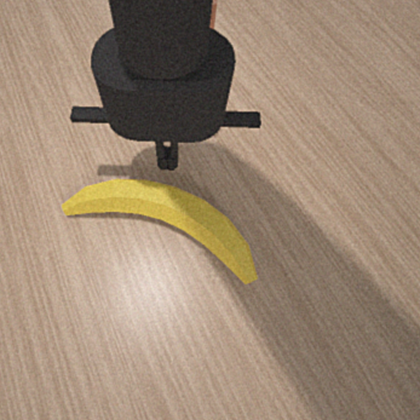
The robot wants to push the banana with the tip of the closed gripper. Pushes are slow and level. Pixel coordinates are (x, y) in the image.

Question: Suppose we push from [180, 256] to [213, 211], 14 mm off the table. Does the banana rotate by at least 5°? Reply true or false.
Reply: true
